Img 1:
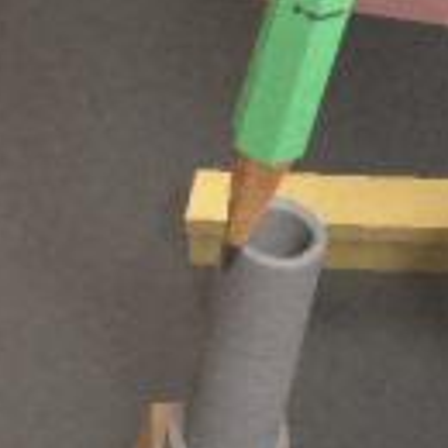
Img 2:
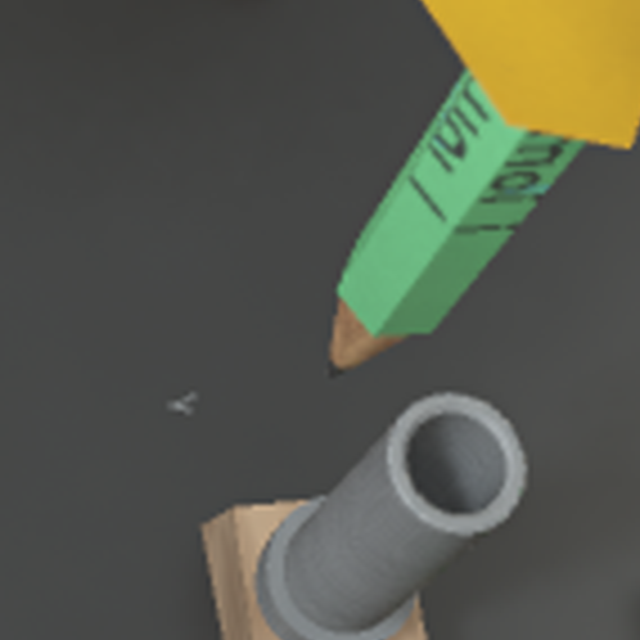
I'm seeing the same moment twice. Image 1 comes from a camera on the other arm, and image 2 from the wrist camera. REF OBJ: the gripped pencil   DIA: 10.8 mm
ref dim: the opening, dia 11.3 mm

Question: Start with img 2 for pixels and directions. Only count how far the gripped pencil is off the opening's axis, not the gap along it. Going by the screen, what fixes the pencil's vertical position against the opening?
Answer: Bring it lower
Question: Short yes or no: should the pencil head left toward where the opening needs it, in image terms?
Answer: No
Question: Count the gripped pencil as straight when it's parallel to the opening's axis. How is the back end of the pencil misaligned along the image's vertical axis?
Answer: Tilted down
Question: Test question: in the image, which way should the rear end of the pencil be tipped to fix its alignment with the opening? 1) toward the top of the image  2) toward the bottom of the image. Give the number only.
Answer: 1
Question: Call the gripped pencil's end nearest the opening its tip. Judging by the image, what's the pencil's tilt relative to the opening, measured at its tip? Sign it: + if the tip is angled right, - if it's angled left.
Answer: 3°
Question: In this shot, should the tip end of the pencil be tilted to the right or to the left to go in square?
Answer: It should be tilted to the left.
